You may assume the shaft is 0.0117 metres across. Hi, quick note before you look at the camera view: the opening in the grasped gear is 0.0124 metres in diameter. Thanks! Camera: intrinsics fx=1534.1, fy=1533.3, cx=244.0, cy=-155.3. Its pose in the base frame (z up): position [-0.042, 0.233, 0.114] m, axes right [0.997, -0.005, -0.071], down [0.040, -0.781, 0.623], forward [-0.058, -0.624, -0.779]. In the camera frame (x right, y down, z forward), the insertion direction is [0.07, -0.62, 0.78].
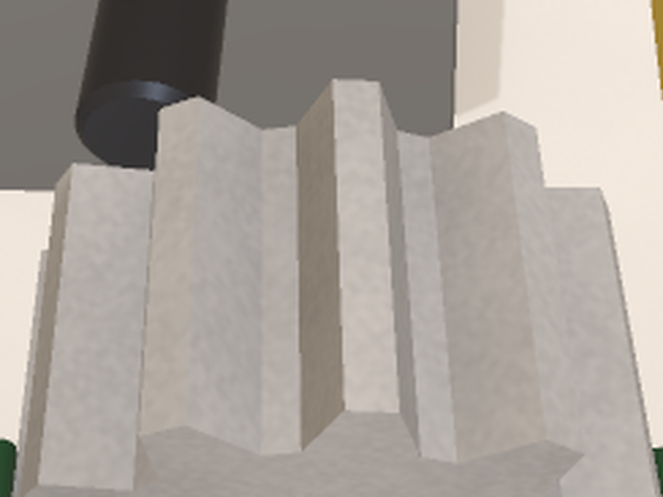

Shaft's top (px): (142, 137)
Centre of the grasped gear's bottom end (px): (323, 252)
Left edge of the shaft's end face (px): (84, 131)
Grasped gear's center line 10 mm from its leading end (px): (327, 377)
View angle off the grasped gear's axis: 59 deg
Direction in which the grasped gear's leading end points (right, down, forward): [0.01, -0.70, 0.72]
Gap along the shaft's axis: 12.3 mm
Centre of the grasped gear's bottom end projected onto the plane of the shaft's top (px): (328, 128)
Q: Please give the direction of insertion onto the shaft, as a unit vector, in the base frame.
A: [0.00, 0.00, -1.00]
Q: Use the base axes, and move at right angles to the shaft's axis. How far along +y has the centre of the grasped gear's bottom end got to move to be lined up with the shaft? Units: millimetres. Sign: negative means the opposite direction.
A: -2.3
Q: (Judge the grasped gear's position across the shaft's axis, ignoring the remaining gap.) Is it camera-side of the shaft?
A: Yes.
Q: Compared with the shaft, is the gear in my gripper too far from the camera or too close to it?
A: It's too close to the camera.
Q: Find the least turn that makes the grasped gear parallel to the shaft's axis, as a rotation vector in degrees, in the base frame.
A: [-5, -3, 0]
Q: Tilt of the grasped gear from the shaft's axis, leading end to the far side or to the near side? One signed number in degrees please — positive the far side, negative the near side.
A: -5
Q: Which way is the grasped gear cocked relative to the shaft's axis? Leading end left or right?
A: Left
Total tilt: 6 deg
